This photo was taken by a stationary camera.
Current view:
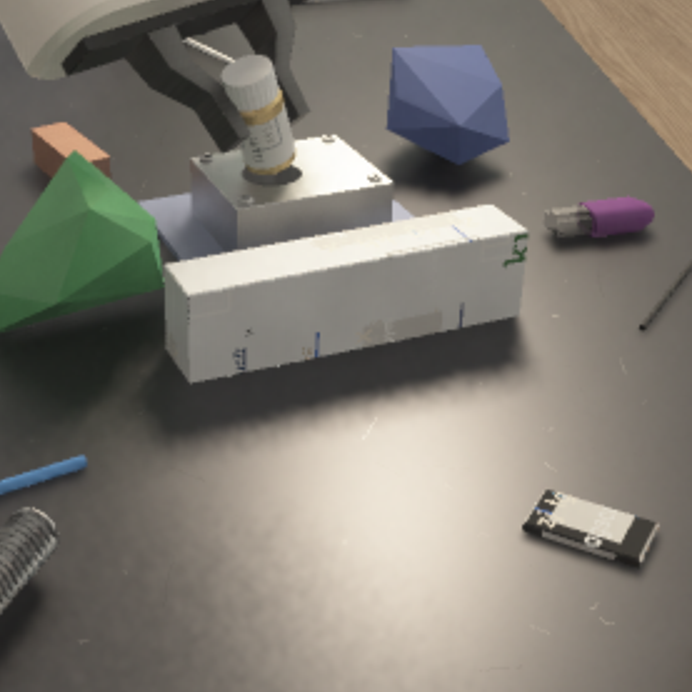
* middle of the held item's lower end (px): (271, 161)
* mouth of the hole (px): (271, 173)
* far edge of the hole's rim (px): (271, 161)
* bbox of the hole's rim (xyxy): [241, 161, 302, 185]
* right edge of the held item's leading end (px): (292, 157)
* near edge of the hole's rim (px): (271, 185)
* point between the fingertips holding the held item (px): (266, 132)
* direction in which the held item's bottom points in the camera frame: [0.30, 0.71, 0.64]
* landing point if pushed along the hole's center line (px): (271, 173)
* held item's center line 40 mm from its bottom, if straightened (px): (272, 67)

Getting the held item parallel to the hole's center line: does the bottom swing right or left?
left

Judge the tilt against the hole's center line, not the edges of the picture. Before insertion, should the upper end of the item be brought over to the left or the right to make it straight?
right

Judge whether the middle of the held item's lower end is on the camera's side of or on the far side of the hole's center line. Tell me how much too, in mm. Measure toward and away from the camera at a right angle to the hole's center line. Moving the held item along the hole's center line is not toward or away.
Unclear from this view: probably between 8.0 mm to the camera's side and 3.0 mm to the far side. I'd look again from closer, or from another side.

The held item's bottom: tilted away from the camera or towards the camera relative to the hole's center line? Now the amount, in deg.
away, 15°
